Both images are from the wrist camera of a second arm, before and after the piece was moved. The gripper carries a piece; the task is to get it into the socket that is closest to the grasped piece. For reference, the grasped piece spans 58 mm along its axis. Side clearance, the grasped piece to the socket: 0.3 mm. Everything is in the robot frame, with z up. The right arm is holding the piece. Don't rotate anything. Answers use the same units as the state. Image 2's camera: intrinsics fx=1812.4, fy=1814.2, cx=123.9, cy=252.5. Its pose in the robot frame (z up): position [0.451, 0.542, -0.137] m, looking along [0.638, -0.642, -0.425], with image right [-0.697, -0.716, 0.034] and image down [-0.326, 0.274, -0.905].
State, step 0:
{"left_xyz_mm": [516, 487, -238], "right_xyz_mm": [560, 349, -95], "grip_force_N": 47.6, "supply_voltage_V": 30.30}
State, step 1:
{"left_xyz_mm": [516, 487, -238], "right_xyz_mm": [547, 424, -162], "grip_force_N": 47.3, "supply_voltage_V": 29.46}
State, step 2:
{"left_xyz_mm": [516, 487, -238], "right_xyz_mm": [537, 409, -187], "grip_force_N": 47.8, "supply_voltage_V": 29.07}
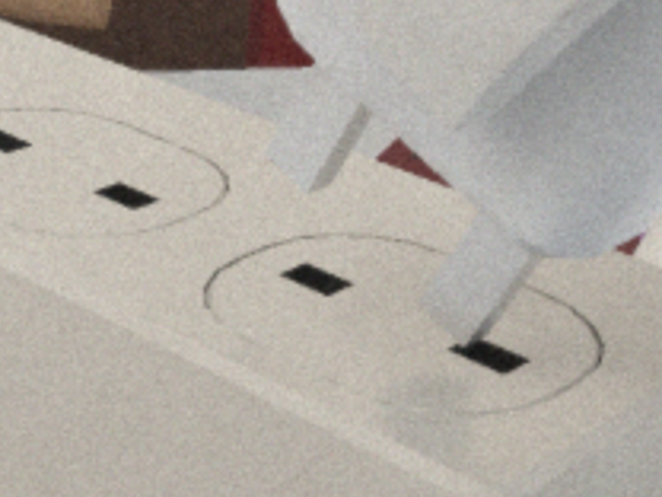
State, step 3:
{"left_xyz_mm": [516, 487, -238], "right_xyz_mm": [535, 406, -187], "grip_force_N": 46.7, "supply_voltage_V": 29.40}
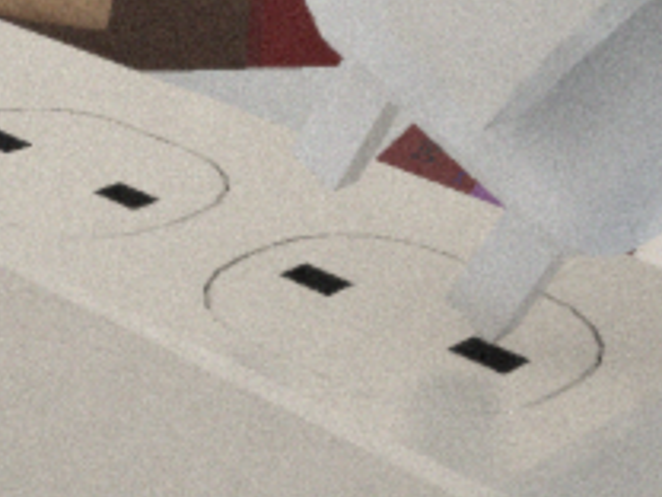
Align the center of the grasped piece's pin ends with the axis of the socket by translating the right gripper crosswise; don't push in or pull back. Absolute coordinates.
[535, 404, -187]
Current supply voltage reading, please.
29.40 V
